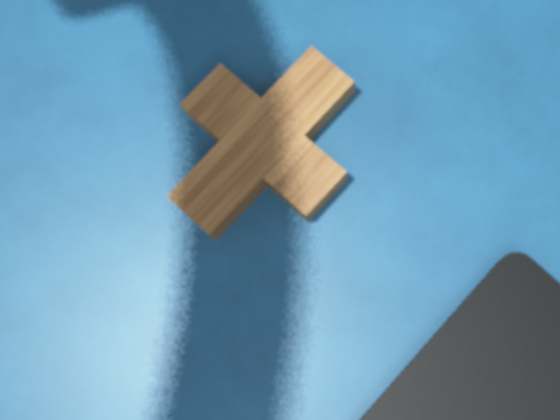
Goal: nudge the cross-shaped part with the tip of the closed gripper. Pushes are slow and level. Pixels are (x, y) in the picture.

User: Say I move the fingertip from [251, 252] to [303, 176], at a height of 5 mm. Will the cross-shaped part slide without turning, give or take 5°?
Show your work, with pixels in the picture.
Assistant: In the picture, it goes mostly up.
The center of mass is at [264, 142].
The push's line passes right of the center of mass.
Pushing up, right of the center of mass, turns it counterclockwise.
Answer: No.
